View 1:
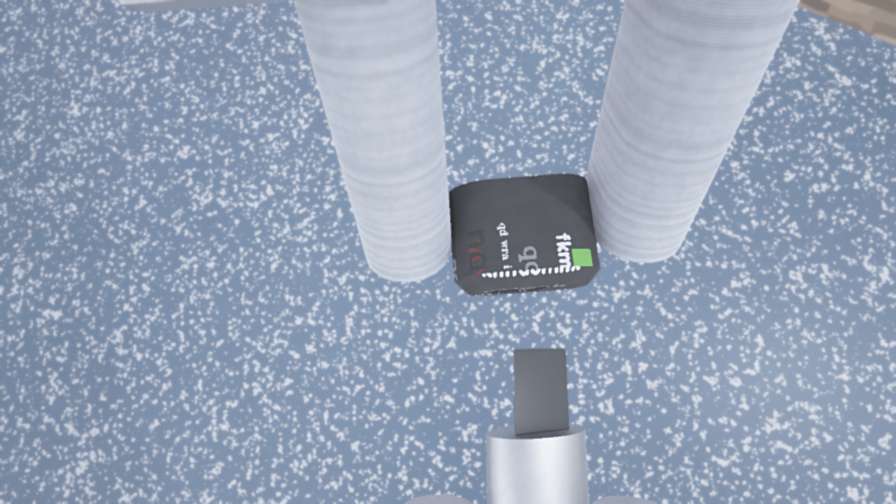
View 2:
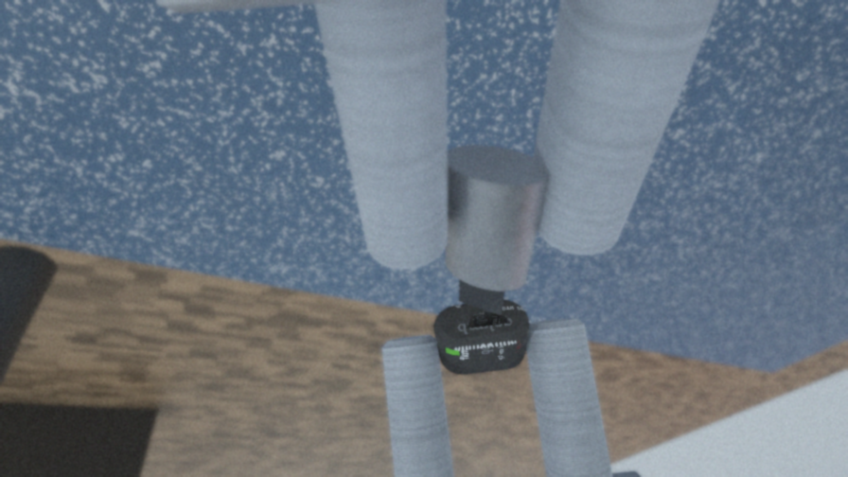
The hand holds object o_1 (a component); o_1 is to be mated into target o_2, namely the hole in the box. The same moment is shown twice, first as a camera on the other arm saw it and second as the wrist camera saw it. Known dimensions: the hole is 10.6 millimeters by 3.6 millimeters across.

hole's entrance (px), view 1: (517, 290)
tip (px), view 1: (534, 348)
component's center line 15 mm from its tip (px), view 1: (537, 458)
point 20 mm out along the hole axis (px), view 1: (533, 429)
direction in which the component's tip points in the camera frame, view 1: [0.00, -0.98, 0.17]
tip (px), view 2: (481, 303)
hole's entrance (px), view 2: (487, 318)
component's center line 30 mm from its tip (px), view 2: (491, 195)
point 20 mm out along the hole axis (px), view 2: (486, 267)
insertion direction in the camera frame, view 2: [0.12, 0.64, 0.76]
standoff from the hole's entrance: 8.8 mm
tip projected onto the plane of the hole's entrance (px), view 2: (482, 323)
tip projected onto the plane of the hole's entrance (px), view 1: (527, 288)
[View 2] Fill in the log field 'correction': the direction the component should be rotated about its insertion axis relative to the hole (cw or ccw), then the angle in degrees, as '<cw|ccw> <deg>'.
ccw 27.1
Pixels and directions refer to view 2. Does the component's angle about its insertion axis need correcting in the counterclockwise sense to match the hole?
Yes.
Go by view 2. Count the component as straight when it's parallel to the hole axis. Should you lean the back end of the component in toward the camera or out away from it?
toward
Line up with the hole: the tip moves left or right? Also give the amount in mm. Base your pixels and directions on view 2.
right, 1.1 mm
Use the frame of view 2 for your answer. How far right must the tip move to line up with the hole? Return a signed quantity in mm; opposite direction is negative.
1.1
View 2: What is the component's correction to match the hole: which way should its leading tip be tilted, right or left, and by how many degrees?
Right, 4.2 degrees
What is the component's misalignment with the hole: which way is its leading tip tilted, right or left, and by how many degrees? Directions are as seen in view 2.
Left, 4.2 degrees
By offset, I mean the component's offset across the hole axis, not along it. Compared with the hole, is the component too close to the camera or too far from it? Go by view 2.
Too close
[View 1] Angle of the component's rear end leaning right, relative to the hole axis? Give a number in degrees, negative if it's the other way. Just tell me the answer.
-5.0
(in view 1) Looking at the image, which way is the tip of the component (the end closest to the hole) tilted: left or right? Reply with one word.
right
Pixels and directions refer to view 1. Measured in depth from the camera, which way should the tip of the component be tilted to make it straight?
Away from the camera
